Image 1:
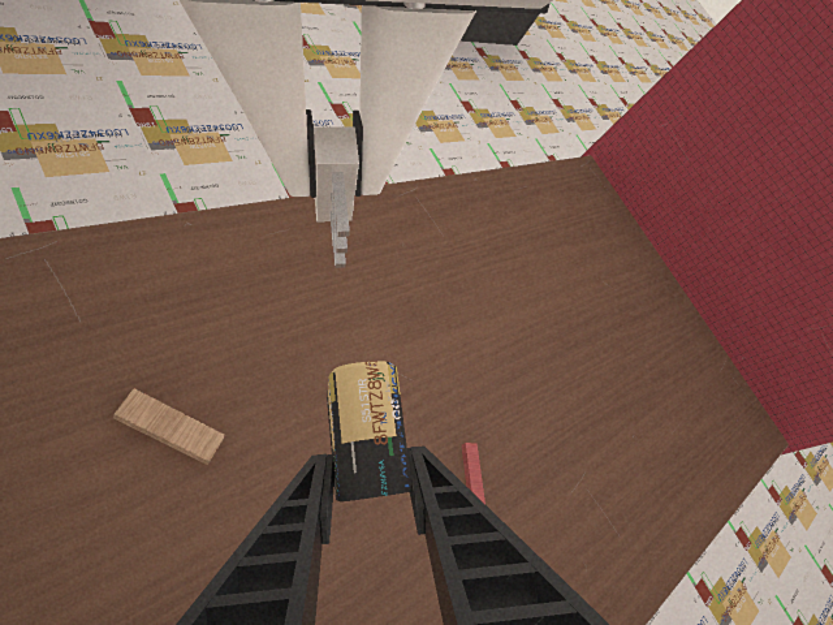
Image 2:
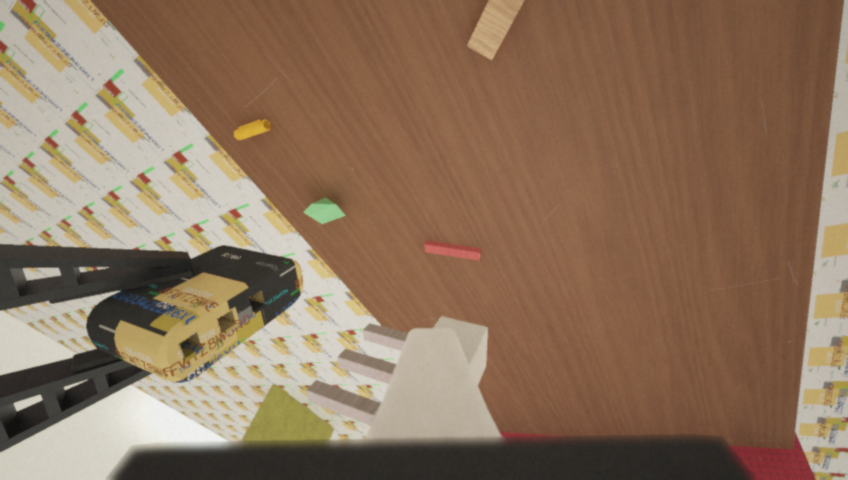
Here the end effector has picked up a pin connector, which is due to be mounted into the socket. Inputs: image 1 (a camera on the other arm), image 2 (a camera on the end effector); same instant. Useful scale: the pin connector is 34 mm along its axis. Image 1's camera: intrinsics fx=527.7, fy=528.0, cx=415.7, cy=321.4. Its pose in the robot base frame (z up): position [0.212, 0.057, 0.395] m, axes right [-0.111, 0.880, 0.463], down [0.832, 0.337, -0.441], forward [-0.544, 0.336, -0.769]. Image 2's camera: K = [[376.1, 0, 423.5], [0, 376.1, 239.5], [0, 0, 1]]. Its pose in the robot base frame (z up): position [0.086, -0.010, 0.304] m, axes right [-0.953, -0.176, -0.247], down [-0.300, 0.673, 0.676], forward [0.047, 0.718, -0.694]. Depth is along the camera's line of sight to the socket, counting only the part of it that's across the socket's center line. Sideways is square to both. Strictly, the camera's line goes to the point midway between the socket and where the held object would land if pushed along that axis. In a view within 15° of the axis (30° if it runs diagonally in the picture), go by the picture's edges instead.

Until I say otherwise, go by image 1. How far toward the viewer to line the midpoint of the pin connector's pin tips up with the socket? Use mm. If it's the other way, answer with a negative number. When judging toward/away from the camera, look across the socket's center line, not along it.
0.0

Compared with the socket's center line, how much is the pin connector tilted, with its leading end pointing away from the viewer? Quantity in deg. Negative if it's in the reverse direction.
0

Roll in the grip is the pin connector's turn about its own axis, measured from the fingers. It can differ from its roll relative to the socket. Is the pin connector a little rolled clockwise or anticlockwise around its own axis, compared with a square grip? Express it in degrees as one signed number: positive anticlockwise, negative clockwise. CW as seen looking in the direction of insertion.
0
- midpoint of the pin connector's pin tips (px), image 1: (341, 250)
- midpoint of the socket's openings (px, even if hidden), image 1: (354, 377)
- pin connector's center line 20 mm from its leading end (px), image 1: (336, 197)
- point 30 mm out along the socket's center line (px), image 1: (345, 285)
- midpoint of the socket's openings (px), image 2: (228, 321)
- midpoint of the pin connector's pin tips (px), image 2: (342, 357)
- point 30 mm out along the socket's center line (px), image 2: (305, 346)
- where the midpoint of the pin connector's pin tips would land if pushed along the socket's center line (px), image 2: (228, 321)
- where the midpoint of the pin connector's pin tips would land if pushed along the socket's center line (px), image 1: (354, 377)

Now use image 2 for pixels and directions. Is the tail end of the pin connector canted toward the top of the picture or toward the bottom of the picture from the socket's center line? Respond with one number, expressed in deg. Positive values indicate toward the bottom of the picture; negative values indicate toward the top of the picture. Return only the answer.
0
